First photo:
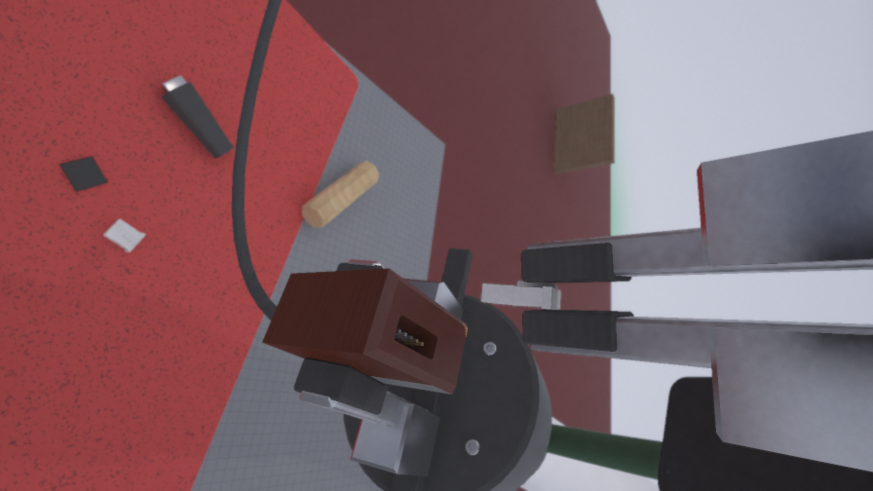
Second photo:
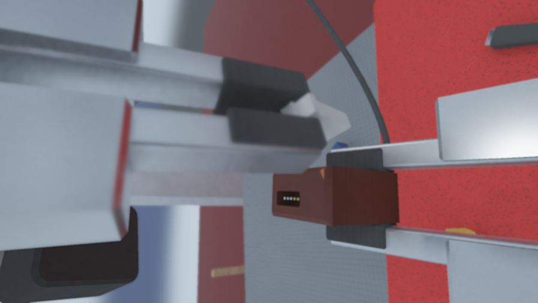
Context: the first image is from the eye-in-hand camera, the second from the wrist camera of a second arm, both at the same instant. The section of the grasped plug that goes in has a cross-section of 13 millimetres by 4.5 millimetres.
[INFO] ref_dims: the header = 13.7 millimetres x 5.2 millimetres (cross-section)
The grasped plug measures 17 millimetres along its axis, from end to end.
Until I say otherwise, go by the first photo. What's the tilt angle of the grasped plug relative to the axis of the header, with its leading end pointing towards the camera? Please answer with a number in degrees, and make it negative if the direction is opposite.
11.1

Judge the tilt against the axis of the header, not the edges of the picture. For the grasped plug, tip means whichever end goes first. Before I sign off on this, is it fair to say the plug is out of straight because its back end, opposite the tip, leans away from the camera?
Yes

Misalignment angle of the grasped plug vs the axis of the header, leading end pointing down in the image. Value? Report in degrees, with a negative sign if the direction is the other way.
-4.0

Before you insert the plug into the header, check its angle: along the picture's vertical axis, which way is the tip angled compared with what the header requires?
Up

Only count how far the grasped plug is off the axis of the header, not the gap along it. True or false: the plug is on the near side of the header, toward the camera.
False

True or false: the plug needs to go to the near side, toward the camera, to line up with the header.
True

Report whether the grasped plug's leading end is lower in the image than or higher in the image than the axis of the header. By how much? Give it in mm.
higher, 10.4 mm

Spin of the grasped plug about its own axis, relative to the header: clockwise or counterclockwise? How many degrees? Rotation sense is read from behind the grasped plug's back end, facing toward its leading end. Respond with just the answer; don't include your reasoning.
counterclockwise, 20.0 deg
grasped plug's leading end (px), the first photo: x=488, y=293
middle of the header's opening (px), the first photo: x=417, y=338
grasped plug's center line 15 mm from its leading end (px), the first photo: x=548, y=298
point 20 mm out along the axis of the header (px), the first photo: x=507, y=345
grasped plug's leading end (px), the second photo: x=329, y=131
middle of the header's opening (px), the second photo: x=287, y=198
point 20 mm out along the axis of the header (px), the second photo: x=233, y=197
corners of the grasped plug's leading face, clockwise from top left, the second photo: x=309, y=135, x=346, y=113, x=351, y=127, x=313, y=149
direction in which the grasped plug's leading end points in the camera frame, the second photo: [0.73, 0.13, 0.67]
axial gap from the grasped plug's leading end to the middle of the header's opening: 1.6 mm
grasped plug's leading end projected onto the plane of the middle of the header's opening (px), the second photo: x=333, y=132
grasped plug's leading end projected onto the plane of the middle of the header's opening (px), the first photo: x=483, y=293

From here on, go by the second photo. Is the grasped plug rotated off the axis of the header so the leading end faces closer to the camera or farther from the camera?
farther

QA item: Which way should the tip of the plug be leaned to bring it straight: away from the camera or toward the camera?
The tip should be leaned 11.7° toward the camera.
